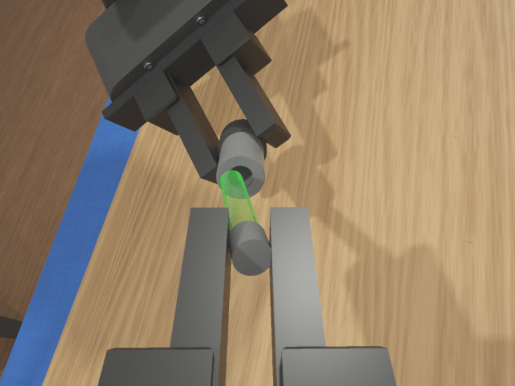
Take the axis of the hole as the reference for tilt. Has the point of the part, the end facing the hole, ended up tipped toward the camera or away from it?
Away from it
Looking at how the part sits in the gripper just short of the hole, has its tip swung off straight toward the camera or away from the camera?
Its tip has swung 7° away from the camera.
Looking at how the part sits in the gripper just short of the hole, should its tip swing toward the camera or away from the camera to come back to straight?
Its tip should swing 7° toward the camera.
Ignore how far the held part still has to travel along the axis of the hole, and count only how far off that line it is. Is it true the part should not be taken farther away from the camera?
No
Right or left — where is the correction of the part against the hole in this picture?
Right
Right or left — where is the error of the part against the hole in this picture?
Left
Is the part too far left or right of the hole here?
left
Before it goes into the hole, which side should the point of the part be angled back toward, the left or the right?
It should be angled back toward the right.
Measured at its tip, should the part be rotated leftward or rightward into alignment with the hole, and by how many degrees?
Rightward, 7°
